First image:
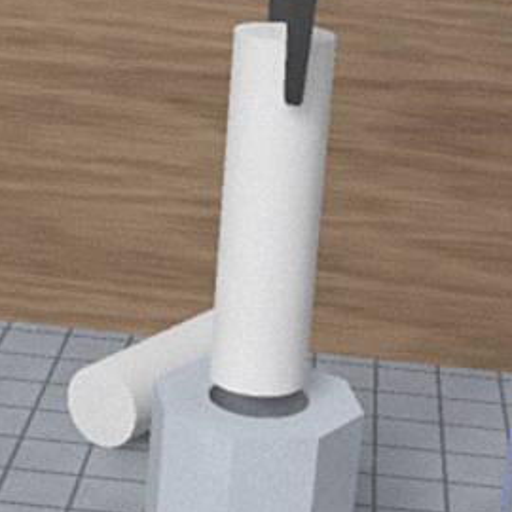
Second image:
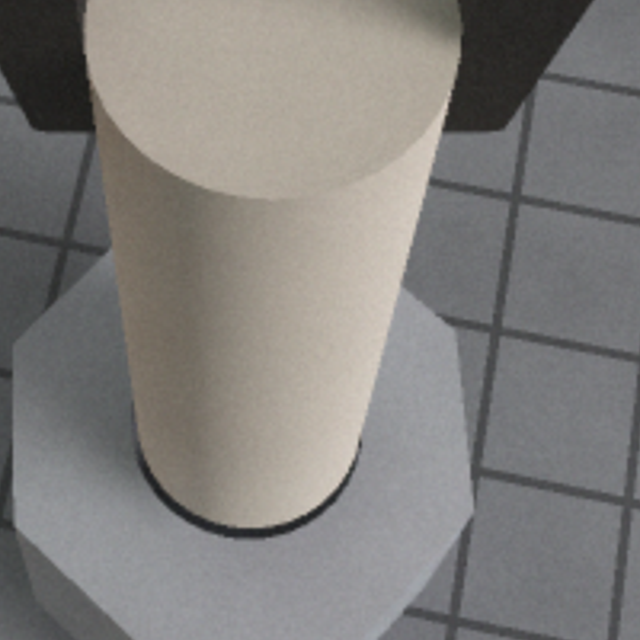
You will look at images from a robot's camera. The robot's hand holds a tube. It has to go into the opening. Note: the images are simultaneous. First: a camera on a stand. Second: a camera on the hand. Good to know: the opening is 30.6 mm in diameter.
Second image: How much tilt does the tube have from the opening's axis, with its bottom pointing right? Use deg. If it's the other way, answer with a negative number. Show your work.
Bottom at (248, 420)
50 mm back along its center line: (256, 283)
If it were straight, that would be at (271, 281)
The difference has a component of 14.7 px left
At about 9.65 px/mm, that's 14.7 / 9.65 = 1.5 mm
Its tail end leans asin(1.5 / 50) = 2° that way, so its bottom points right
Final answer: 2

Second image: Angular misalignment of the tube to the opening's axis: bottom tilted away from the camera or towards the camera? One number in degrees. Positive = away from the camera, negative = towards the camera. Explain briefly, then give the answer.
If it were straight, the tube would be seen about 17° from end-on
It's seen about 16° from end-on
Its tail end leans 17 - 16 = 1° towards the camera, so its bottom points away from the camera
Final answer: 1
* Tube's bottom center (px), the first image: (257, 380)
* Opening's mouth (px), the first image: (259, 397)
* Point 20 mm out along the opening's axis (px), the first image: (264, 335)
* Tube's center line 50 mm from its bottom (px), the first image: (270, 220)
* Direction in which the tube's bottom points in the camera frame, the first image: [-0.08, 0.95, 0.29]
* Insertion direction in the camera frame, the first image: [-0.09, 0.94, 0.32]
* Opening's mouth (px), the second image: (246, 425)
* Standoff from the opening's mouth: 5.3 mm
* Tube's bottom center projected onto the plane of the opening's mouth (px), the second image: (246, 432)
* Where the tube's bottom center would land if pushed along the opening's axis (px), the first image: (255, 397)

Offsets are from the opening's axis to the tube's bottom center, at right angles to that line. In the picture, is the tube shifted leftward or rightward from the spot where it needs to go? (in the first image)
It's shifted leftward.

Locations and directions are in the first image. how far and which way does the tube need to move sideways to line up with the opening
0.9 mm right
